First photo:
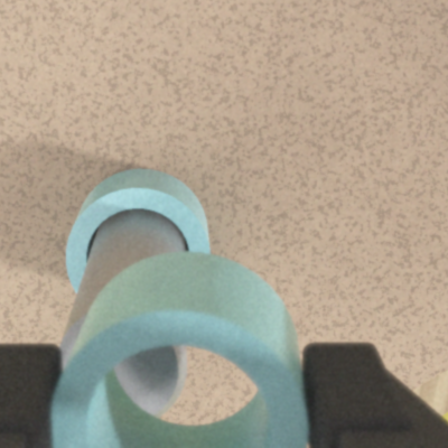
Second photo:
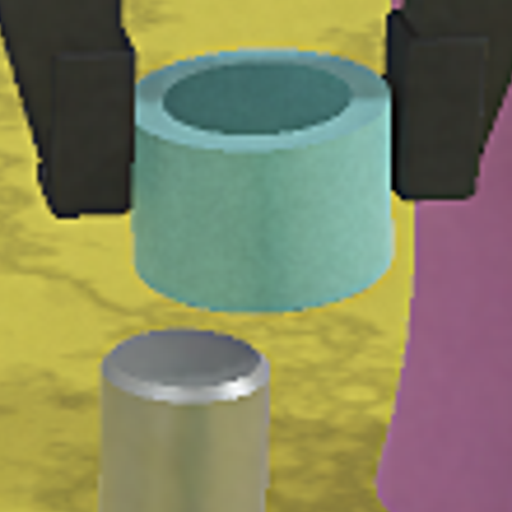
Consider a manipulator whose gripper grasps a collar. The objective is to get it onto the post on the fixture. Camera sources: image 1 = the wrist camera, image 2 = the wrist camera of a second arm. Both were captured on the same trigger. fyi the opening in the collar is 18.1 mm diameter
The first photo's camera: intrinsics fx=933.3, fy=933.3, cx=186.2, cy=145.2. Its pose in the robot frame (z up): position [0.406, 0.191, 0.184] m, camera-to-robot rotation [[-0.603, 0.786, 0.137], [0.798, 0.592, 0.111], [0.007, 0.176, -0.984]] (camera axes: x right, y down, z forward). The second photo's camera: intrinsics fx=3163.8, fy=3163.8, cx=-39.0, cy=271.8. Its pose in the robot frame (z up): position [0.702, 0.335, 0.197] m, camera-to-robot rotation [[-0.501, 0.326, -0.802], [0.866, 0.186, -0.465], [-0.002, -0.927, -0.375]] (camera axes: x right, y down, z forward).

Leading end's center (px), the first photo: (189, 354)
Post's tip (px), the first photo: (121, 370)
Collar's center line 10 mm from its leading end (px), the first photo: (183, 396)
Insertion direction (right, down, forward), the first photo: [-0.01, -0.18, 0.98]
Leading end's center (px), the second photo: (262, 258)
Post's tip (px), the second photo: (185, 357)
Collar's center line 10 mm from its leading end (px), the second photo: (259, 164)
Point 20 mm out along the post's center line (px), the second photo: (191, 162)
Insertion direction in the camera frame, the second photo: [0.00, 0.93, 0.38]
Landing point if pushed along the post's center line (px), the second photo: (259, 331)
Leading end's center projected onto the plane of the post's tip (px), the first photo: (188, 329)

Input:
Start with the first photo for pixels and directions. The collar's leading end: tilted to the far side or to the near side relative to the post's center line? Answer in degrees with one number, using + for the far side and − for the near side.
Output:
-3

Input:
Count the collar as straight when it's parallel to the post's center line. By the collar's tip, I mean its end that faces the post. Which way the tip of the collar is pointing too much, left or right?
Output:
It points too much to the right.

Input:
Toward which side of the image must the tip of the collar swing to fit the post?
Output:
Left

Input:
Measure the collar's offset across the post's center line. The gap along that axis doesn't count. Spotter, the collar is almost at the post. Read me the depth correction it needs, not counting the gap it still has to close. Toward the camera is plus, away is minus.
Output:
-6.0 mm

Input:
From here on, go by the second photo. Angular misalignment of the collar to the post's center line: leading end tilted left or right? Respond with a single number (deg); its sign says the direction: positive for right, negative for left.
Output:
+4

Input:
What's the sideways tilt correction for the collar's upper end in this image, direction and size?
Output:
Right, 4°
